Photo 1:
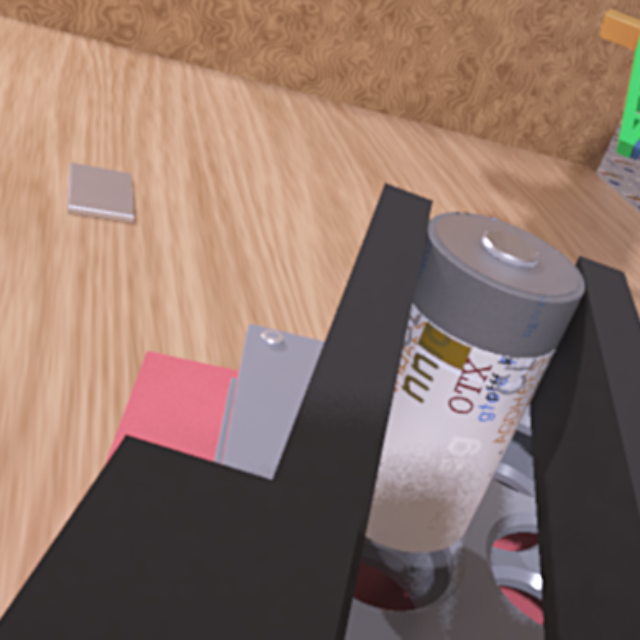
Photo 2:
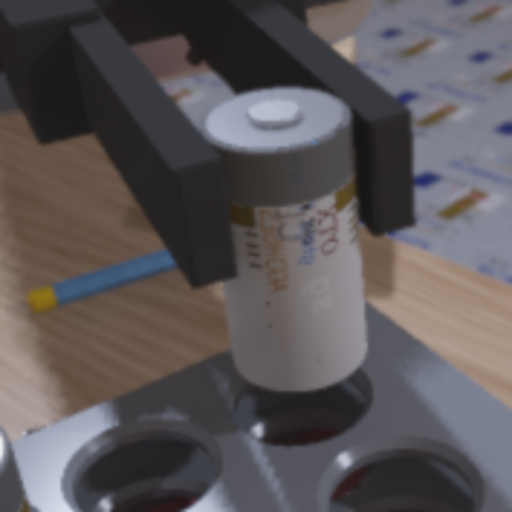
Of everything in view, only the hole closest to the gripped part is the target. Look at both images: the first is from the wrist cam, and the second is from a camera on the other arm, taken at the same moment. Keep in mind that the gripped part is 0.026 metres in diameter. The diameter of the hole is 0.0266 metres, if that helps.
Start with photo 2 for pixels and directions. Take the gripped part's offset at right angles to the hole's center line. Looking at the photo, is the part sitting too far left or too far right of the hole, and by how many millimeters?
Too far right, 1.4 mm
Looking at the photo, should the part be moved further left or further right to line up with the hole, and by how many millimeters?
Further left, 1.4 mm
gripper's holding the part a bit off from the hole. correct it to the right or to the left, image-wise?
to the left
